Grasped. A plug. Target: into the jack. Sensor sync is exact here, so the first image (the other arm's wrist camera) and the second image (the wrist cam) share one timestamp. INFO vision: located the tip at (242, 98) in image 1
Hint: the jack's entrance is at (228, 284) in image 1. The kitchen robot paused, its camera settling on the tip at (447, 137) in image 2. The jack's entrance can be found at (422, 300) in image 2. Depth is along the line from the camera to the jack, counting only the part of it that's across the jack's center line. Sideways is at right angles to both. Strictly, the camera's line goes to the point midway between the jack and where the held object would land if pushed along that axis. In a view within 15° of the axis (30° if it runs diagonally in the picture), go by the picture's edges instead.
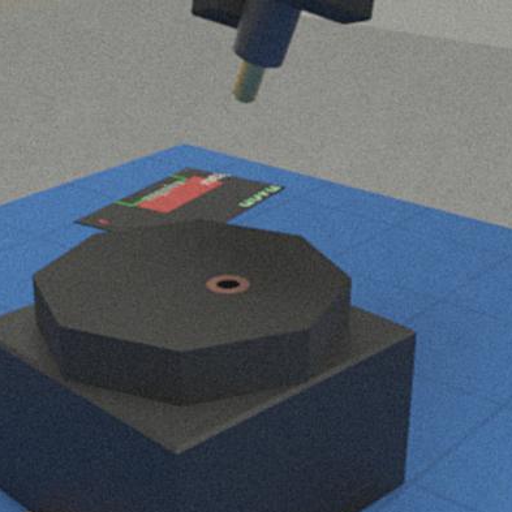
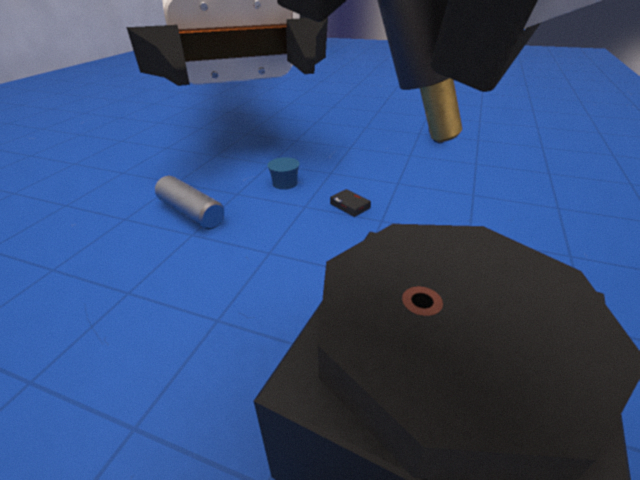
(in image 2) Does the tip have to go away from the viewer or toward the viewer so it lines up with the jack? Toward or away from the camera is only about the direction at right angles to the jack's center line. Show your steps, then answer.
Image 2: tip at (447, 137), jack at (422, 300)
Image 1: tip at (242, 98), jack at (228, 284)
Let g be the gap along the axis, d the offset away from image 2's camera, and s the offset to the right in image 2
s ≈ -1.7 mm
In image 2 it looks 29.6 mm out along the axis: 0.71 g + 0.7 d + 0.01 s = 29.6
In image 1 it looks 41.1 mm out along the axis: 0.91 g - 0.32 d + 0.26 s = 41.1
Solving: g = 44.6 mm, d = -2.9 mm
Answer: Away

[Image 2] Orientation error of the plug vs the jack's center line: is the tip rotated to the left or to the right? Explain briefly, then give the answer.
Tip at (447, 137)
20 mm back along its center line: (422, 16)
If it were straight, that would be at (472, 6)
The difference has a component of 48.8 px to the left
At about 6.87 px/mm, that's 48.8 / 6.87 = 7.1 mm
Its top leans asin(7.1 / 20) = 21° that way, so its tip points to the right
Answer: Right

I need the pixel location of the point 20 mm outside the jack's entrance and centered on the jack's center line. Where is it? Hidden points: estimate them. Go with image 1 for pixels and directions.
(227, 205)

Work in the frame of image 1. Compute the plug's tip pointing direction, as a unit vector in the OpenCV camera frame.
[-0.30, 0.76, 0.58]

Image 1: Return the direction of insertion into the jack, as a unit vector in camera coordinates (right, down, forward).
[-0.01, 0.90, 0.43]

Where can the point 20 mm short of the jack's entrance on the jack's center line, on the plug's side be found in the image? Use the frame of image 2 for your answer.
(435, 238)

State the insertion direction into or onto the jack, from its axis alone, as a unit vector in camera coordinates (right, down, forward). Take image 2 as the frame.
[0.02, 0.80, 0.60]

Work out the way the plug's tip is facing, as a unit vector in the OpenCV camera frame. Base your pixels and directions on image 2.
[0.36, 0.80, 0.48]

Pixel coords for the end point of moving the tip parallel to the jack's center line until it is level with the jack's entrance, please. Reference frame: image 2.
(414, 307)

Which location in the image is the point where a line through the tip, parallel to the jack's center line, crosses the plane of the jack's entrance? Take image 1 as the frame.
(241, 282)
